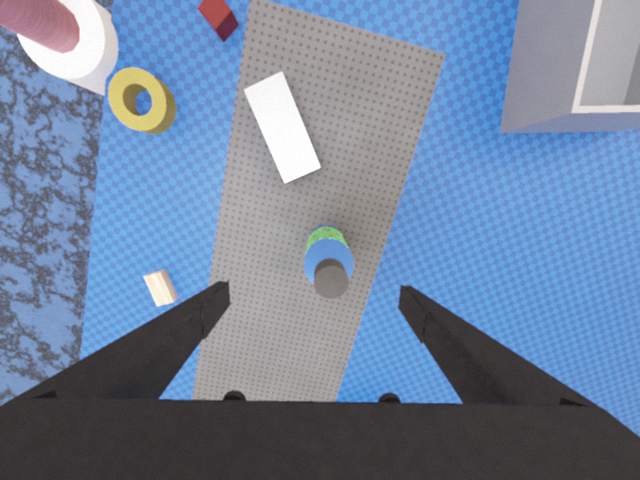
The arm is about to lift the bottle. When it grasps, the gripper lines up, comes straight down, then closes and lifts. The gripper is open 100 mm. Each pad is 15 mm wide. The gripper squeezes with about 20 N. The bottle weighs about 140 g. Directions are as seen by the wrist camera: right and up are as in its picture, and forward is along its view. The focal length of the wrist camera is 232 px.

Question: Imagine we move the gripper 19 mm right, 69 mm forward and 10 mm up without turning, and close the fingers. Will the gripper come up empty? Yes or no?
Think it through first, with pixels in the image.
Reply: Open fingertips: (281, 263) and (394, 265)
Their height above the table: 108 mm
Way in: clear.
The fingers overlap it by 24 mm from their tips.
Width at the pads: 32 mm
Once gripped, the pads press on it about 15° from head-on.
Weight: about 140 g
Center of mass: (327, 254), 7 mm horizontally from the middle of where it's gripped
The pads can hold that.
Answer: No
